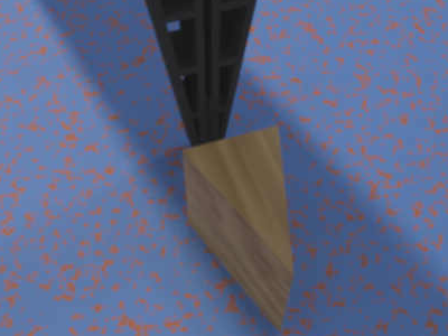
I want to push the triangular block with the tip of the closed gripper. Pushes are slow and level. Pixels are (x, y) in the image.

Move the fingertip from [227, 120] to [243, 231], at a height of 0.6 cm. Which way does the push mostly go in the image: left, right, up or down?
down

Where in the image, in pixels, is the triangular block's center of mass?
[247, 217]

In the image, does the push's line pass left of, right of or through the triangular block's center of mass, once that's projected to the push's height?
Through it

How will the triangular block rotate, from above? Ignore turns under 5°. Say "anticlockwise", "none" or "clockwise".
none
